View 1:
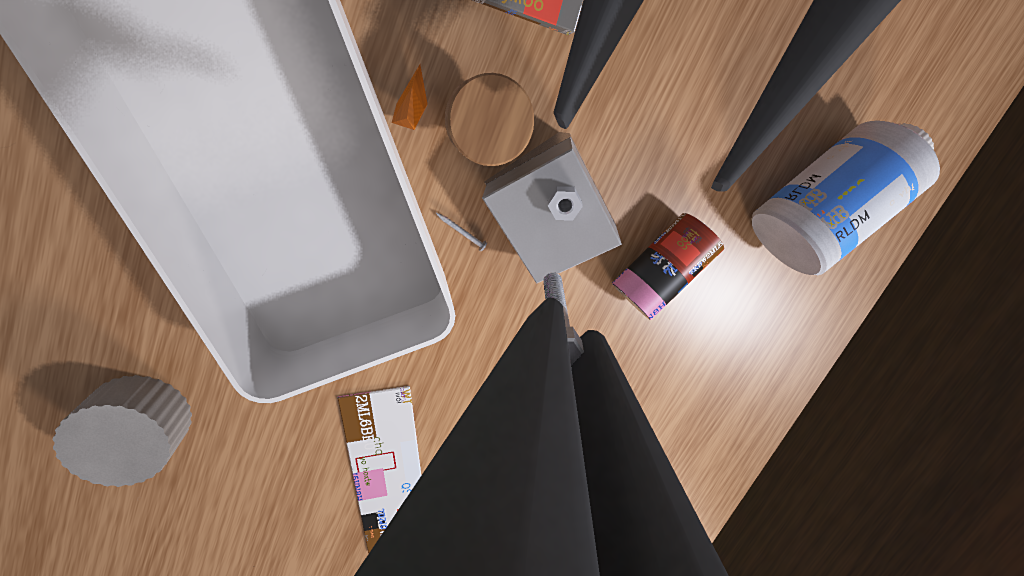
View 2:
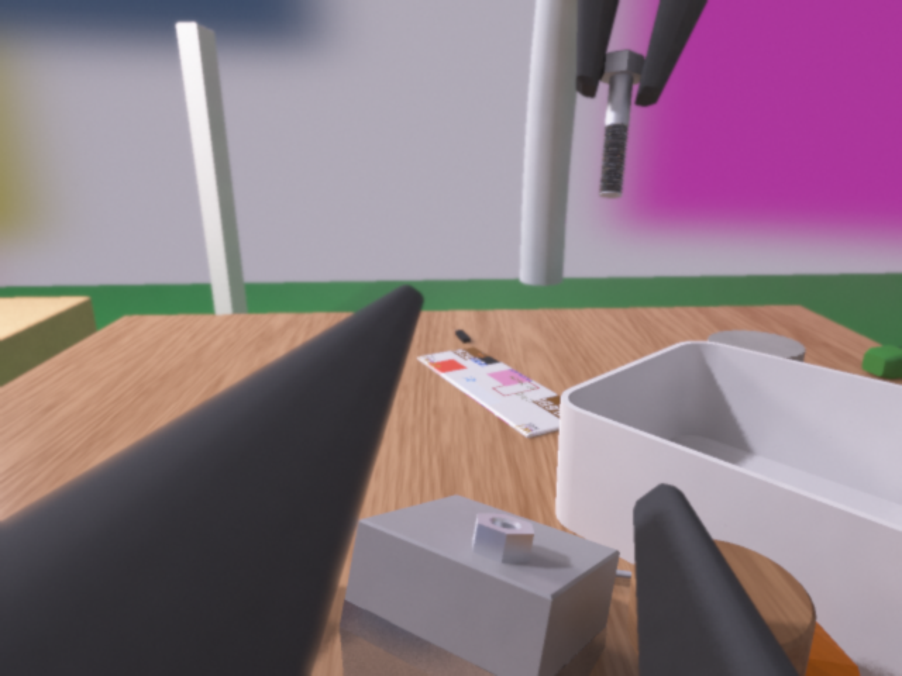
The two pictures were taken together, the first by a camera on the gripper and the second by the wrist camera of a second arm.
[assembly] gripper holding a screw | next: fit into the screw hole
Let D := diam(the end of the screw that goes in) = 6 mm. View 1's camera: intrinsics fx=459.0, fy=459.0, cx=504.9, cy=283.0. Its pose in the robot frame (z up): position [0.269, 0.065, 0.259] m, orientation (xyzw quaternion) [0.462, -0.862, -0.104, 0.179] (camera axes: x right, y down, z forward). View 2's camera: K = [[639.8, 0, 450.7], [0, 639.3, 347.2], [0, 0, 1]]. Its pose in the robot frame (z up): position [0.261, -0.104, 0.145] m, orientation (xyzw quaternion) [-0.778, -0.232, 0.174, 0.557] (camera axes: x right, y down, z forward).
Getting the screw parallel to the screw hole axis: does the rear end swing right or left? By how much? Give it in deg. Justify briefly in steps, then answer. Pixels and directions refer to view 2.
Leading end at (610, 195)
30 mm back along its center line: (621, 74)
If it were straight, that would be at (632, 75)
The difference has a component of 10.8 px left
At about 4.13 px/mm, that's 10.8 / 4.13 = 2.6 mm
Its rear end leans asin(2.6 / 30) = 5° that way, so its leading end points right
=> Right, 5 degrees
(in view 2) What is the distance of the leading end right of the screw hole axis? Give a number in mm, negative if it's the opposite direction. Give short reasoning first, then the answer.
Leading end at (610, 195), screw hole at (505, 523)
Gap along the axis ≈ 87.0 mm
Pushed straight in, it lands at (547, 536)
Its miss has a component of 44.3 px right
Scale that way ≈ 3.94 px/mm
Offset = 44.3 / 3.94 = 11.2 mm
=> 11.2
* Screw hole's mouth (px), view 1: (565, 206)
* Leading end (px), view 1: (552, 279)
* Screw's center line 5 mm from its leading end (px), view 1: (553, 288)
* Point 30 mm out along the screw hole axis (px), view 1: (567, 231)
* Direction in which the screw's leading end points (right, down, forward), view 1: [0.01, -0.55, 0.83]
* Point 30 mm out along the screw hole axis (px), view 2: (525, 410)
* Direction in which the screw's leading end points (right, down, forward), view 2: [-0.09, 1.00, 0.03]
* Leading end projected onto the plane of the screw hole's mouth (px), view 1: (551, 188)
